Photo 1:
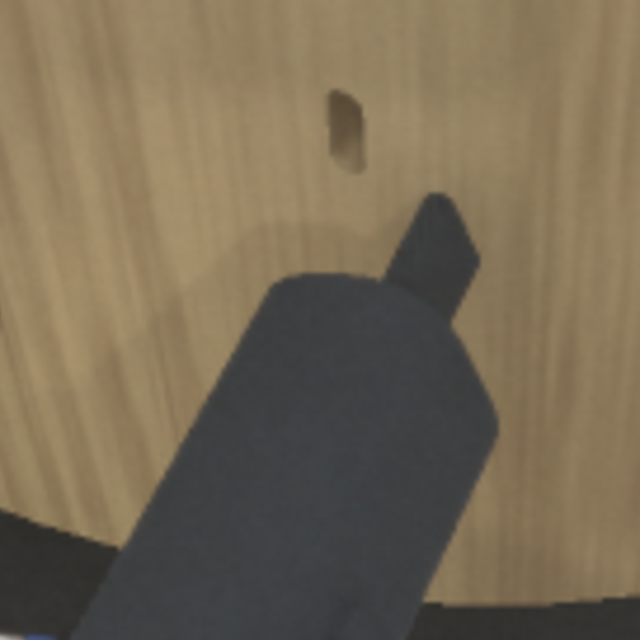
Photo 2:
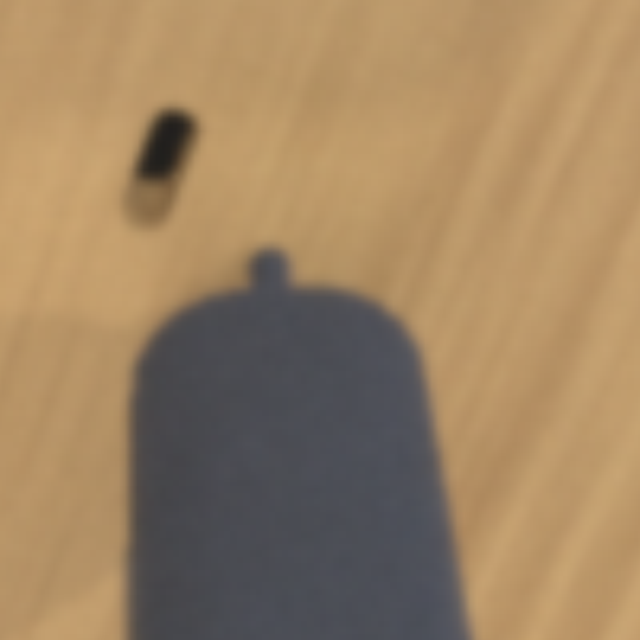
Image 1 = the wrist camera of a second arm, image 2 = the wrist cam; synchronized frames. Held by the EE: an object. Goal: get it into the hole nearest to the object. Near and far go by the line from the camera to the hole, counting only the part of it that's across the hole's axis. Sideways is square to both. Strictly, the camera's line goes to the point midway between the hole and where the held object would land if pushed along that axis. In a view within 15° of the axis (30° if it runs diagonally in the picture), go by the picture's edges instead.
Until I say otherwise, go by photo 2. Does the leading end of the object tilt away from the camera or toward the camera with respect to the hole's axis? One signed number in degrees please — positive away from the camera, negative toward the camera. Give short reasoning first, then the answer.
Leading end at (270, 301)
20 mm back along its center line: (285, 500)
If it were straight, that would be at (254, 493)
The difference has a component of 4.2 px away from the camera
At about 15.83 px/mm, that's 4.2 / 15.83 = 0.3 mm
Its tail end leans asin(0.3 / 20) = 1° that way, so its leading end points toward the camera
Answer: -1
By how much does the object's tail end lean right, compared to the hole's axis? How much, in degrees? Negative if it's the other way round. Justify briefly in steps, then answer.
Leading end at (270, 301)
20 mm back along its center line: (285, 500)
If it were straight, that would be at (254, 493)
The difference has a component of 32.4 px right
At about 19.01 px/mm, that's 32.4 / 19.01 = 1.7 mm
Its tail end leans asin(1.7 / 20) = 5° that way, so its leading end points left
Answer: 5
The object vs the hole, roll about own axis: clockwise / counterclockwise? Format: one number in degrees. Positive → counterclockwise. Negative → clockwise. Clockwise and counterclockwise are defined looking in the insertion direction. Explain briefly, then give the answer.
Across its leading end, its midline runs from (250, 302) to (290, 300)
Matched to the hole, that would run from (251, 296) to (289, 307)
So it's rolled about 21° counterclockwise
Answer: 21
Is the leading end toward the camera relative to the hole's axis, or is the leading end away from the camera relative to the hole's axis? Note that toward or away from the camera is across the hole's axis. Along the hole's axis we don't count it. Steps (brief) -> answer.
Photo 2: leading end at (270, 301), hole at (159, 170)
Photo 1: leading end at (453, 229), hole at (346, 133)
Let g be the gap along the axis, d the offset away from photo 2's camera, and s the offset to the right in photo 2
s ≈ 7.5 mm
In photo 2 it looks 6.6 mm out along the axis: 0.46 g + 0.89 d - 0.05 s = 6.6
In photo 1 it looks 1.1 mm out along the axis: 0.8 g + 0.47 d - 0.37 s = 1.1
Solving: g = 0.3 mm, d = 7.7 mm
Answer: Away
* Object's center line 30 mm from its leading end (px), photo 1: (295, 538)
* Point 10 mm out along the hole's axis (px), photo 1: (282, 224)
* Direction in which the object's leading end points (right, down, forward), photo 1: [0.34, -0.78, 0.52]
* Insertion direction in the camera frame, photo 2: [0.02, -0.44, 0.90]
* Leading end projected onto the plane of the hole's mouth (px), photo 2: (270, 299)
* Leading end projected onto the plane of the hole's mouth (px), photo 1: (455, 227)
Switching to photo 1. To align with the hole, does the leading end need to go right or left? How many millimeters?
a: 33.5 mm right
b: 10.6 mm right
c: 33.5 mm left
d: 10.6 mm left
d
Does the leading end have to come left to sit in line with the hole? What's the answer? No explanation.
Yes
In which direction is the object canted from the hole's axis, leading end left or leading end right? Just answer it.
Left
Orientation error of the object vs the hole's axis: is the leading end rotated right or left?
Left
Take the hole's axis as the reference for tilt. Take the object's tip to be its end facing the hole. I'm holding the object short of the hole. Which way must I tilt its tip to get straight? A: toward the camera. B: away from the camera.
A
